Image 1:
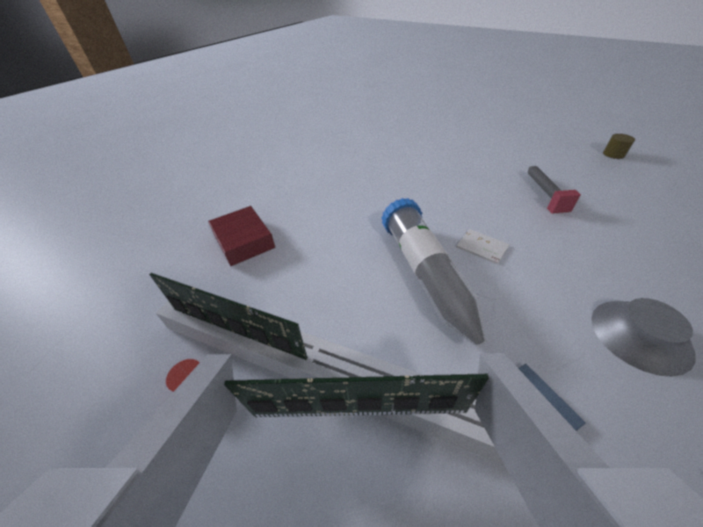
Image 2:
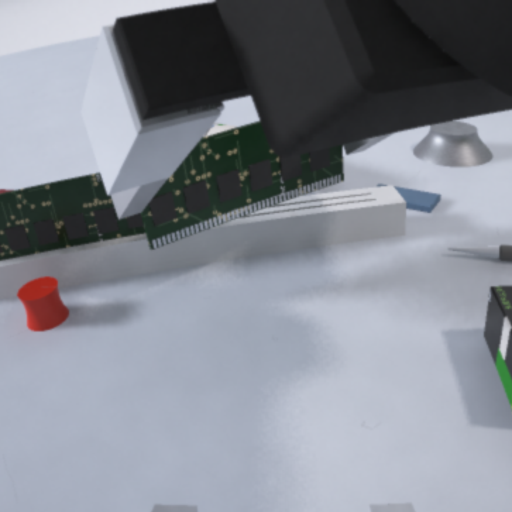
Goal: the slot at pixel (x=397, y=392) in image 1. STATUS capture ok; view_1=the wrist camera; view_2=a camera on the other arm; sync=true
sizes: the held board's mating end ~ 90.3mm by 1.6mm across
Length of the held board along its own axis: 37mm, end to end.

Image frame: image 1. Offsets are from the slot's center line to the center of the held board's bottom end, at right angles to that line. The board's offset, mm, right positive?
-16.5 mm

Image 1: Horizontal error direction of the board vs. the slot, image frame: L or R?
L

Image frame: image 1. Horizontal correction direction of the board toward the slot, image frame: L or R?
R

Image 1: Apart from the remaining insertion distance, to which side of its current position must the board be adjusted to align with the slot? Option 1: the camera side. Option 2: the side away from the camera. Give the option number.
2

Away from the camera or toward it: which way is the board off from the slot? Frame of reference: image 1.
toward

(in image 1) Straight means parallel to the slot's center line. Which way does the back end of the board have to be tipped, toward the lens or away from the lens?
Away from the lens

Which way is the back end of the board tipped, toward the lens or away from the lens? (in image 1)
Toward the lens

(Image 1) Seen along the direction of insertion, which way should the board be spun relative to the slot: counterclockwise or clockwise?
It should be spun clockwise.
